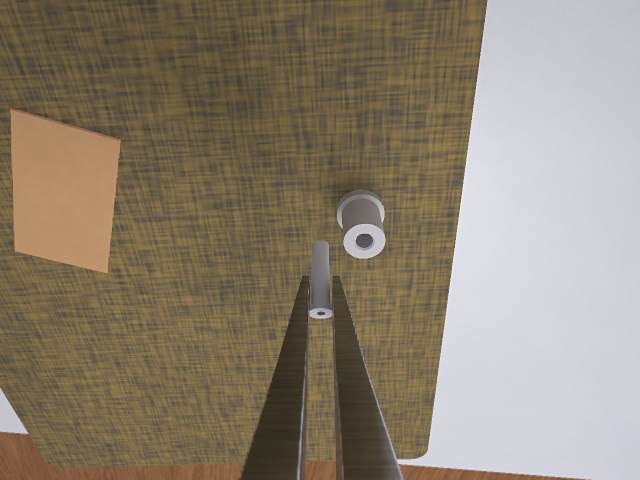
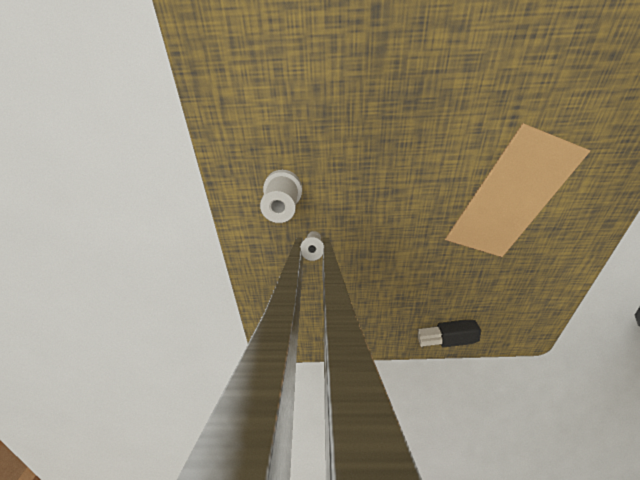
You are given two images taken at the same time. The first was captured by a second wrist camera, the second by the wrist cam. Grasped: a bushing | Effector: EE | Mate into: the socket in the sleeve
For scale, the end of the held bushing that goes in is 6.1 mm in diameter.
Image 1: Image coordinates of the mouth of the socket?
[364, 241]
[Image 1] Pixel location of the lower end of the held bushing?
[320, 245]
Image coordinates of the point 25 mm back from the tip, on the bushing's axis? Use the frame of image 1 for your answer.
[320, 309]
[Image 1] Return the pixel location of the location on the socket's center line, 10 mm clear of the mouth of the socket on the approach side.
[366, 256]
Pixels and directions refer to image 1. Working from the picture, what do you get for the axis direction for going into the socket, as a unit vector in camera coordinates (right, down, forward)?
[0.00, -0.54, 0.84]
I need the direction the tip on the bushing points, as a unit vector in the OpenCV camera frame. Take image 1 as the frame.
[-0.01, -0.83, 0.56]
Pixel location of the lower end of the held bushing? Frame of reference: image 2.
[314, 238]
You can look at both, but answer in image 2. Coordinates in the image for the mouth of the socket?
[277, 207]
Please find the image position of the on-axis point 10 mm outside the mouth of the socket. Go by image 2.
[274, 217]
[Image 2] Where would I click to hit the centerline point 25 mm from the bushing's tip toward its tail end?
[312, 248]
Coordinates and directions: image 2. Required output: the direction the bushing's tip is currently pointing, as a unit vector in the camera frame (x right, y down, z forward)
[0.00, -0.15, 0.99]
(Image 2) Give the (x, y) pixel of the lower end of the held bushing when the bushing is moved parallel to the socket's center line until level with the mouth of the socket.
[314, 222]
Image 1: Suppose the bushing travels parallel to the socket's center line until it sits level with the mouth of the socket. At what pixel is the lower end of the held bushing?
[320, 224]
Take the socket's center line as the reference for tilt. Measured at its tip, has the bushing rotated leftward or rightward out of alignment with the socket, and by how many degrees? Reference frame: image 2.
Rightward, 5°
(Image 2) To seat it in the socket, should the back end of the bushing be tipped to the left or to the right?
right
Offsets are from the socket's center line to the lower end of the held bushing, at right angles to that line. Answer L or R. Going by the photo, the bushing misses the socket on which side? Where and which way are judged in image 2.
R
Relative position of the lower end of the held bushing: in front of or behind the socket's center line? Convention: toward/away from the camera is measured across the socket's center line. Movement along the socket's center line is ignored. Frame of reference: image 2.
Behind
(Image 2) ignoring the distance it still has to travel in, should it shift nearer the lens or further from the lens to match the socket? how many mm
nearer the lens, 5 mm
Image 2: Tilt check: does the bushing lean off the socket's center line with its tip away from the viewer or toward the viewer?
Away
